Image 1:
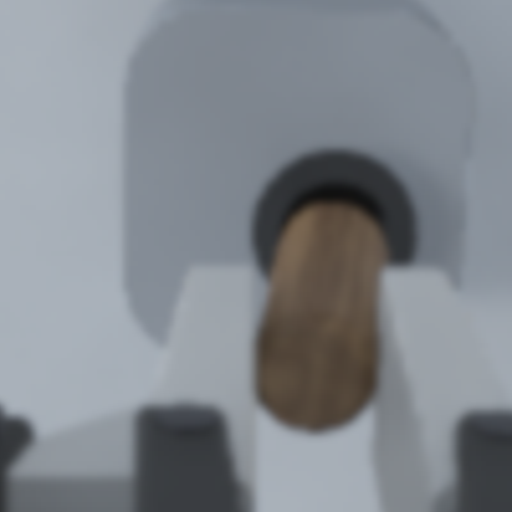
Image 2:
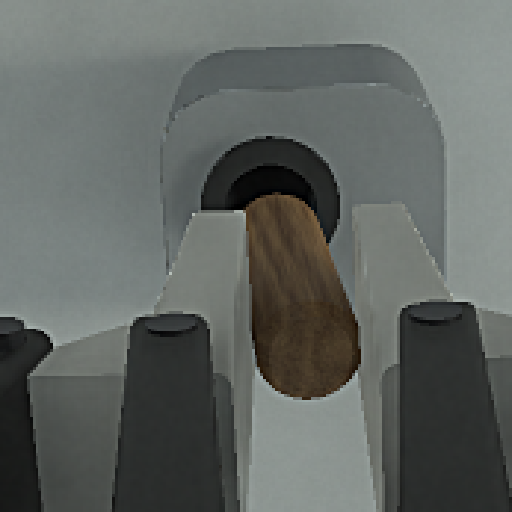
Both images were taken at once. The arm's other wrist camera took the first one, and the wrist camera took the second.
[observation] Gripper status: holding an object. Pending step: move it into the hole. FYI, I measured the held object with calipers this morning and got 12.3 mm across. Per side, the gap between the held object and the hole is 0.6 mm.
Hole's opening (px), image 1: (334, 235)
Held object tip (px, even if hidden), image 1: (333, 252)
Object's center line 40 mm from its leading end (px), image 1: (313, 370)
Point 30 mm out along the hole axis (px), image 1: (349, 310)
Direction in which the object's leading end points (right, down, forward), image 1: [0.09, -0.31, 0.95]
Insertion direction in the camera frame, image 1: [-0.01, -0.31, 0.95]
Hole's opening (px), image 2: (270, 208)
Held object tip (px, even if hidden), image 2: (275, 232)
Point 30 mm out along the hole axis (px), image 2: (269, 283)
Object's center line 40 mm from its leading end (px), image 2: (308, 347)
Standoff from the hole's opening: 9.4 mm
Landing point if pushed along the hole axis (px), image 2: (275, 211)
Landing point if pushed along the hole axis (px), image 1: (329, 230)

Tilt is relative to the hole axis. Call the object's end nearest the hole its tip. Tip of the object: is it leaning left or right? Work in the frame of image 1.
Right.

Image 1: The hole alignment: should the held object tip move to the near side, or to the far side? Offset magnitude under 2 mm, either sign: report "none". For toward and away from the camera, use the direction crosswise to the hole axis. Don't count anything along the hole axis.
none
